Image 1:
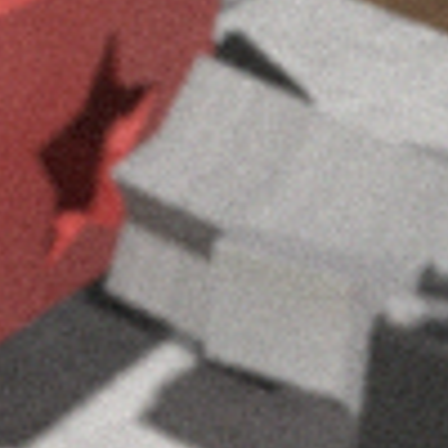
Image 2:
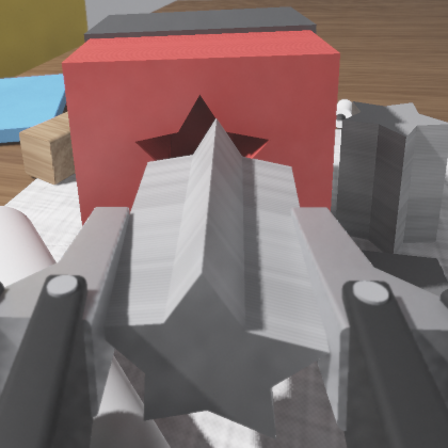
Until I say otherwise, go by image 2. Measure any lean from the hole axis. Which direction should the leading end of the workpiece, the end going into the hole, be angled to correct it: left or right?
left
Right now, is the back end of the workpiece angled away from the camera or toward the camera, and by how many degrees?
Away from the camera, 4.3 degrees
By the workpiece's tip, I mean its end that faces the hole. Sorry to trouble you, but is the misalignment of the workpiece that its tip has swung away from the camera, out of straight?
No
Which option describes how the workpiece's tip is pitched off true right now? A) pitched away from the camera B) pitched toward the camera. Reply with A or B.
B
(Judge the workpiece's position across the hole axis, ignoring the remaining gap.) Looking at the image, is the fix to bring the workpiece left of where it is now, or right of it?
The fix is to bring it left.
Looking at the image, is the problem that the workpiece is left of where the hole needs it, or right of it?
It's right of it.
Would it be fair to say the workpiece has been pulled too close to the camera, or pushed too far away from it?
pushed
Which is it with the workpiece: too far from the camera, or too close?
Too far from the camera, 1.2 mm.
